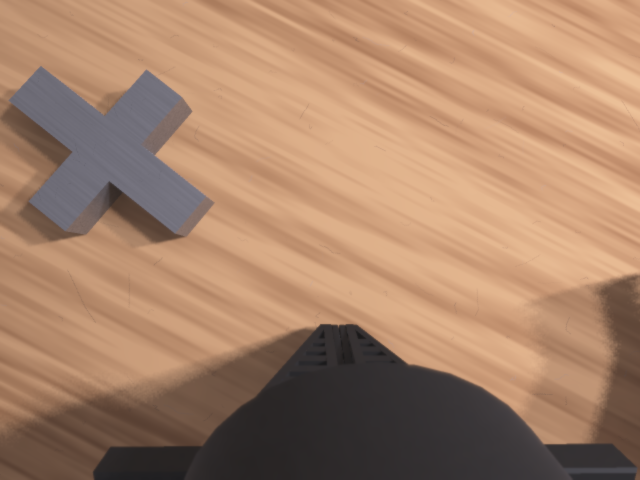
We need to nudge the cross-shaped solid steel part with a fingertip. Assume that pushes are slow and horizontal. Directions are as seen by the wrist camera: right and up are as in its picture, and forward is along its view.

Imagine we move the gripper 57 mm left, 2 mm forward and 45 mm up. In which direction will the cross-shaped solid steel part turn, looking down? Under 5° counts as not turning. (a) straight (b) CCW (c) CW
a
